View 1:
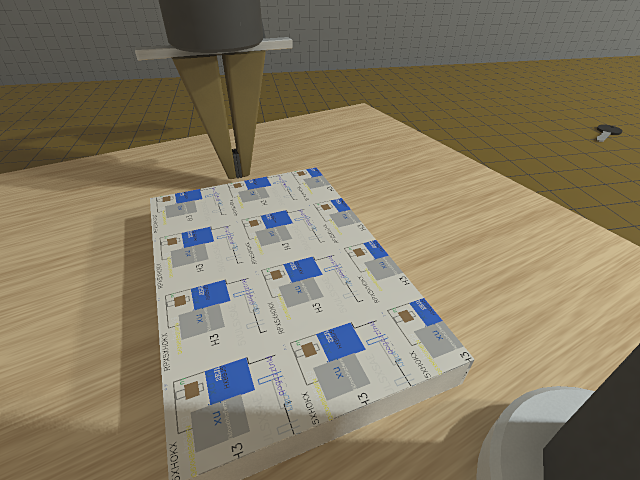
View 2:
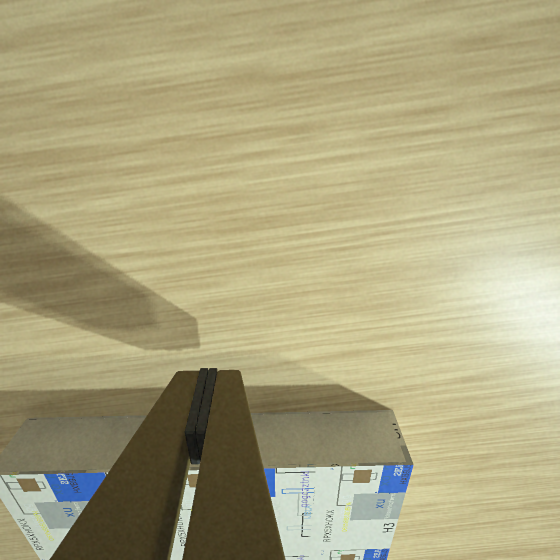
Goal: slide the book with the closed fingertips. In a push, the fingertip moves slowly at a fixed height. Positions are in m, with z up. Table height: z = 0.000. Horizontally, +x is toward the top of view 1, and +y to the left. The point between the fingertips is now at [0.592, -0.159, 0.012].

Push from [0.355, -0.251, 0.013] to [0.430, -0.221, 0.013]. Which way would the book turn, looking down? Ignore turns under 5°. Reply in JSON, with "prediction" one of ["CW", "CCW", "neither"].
{"prediction": "neither"}
